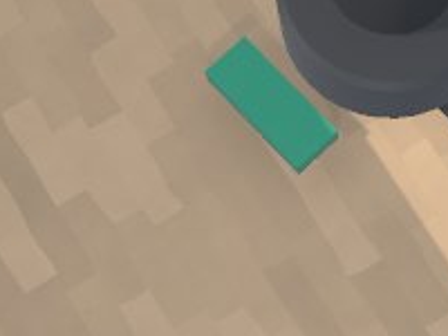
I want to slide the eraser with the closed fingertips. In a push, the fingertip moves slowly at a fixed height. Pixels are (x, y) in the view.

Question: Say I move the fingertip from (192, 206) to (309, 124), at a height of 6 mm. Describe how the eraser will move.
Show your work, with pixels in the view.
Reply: In the view, it goes mostly right.
The center of mass is at (271, 105).
The push's line passes below the center of mass.
Pushing right, below the center of mass, turns it counterclockwise.
Answer: It slides, and turns counterclockwise by about 40° (seen from above).
